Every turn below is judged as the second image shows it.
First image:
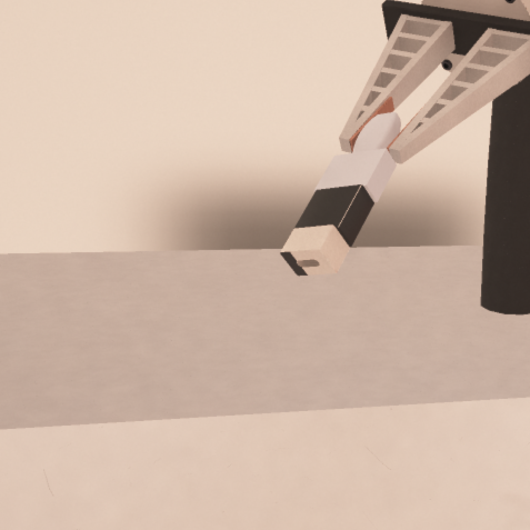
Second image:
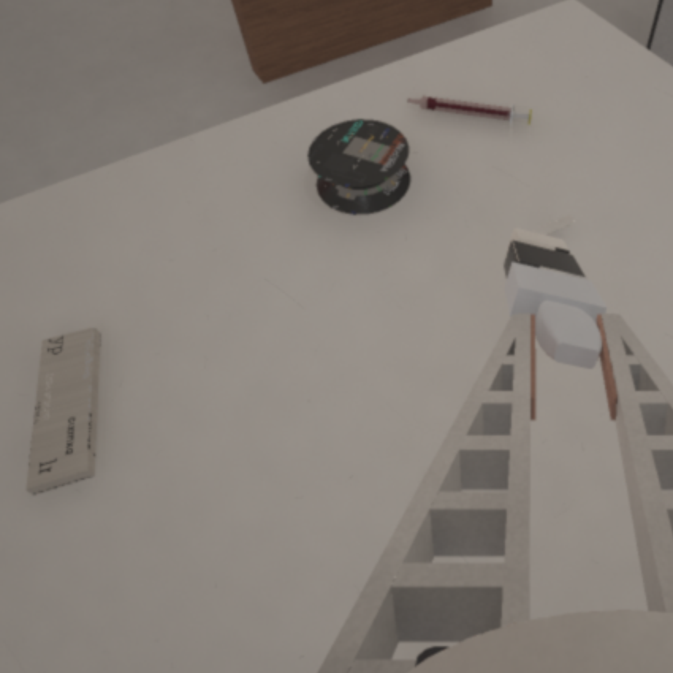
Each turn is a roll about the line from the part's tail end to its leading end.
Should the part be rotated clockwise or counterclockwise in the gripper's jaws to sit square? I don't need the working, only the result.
counterclockwise

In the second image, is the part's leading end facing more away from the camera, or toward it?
away

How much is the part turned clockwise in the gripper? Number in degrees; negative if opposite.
16.5
